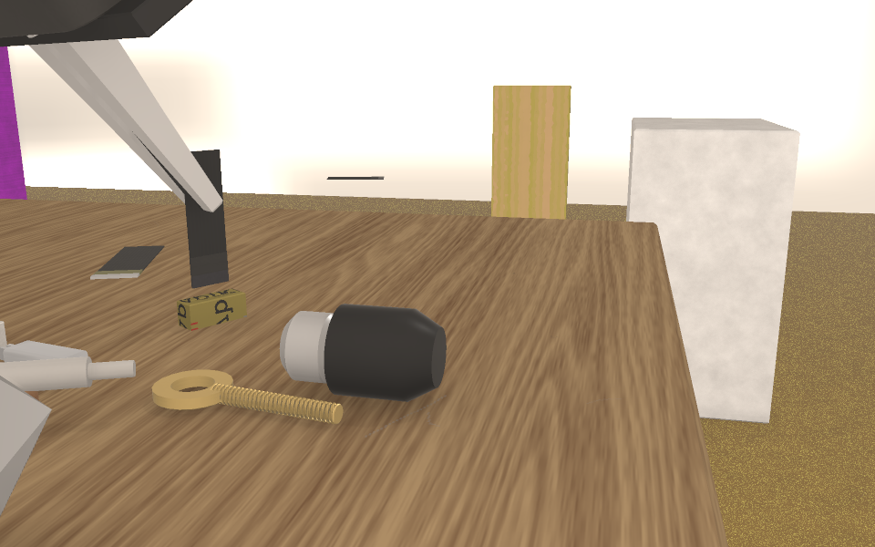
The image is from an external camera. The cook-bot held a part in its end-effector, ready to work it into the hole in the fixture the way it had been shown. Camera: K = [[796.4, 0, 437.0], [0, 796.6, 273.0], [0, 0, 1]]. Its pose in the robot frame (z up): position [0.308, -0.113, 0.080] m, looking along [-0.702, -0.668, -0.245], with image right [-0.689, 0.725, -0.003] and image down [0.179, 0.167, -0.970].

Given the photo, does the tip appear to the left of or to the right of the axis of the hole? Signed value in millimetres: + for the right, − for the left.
0.0

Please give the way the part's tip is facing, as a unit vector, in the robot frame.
[0.00, 0.00, -1.00]

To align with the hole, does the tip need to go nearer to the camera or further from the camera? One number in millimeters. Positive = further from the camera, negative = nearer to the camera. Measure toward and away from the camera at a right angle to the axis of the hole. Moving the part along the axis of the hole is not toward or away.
0.0

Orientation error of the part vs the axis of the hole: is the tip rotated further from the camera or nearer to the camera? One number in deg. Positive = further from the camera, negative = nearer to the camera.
0

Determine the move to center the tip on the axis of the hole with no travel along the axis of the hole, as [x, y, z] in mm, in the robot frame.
[0.0, 0.0, 0.0]

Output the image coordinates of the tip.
(210, 284)

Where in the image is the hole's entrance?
(211, 296)

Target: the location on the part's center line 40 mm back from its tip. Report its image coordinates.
(201, 161)

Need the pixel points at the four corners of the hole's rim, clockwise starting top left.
(191, 300), (228, 291), (231, 292), (193, 300)

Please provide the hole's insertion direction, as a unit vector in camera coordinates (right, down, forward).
[0.00, 0.97, 0.24]

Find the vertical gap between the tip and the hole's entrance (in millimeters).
3.9 mm

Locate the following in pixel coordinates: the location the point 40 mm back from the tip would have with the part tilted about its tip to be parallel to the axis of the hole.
(201, 161)

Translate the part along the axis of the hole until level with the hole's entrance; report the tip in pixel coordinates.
(211, 296)

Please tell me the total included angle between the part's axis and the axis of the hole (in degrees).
0°
